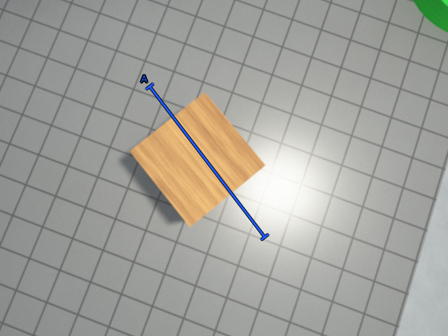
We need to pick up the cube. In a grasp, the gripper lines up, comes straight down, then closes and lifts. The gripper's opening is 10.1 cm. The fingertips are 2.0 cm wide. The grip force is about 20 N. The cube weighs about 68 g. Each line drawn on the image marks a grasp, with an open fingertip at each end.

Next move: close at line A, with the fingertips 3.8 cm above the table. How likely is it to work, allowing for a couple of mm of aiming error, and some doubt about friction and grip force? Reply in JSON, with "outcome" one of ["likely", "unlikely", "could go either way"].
{"outcome": "likely"}
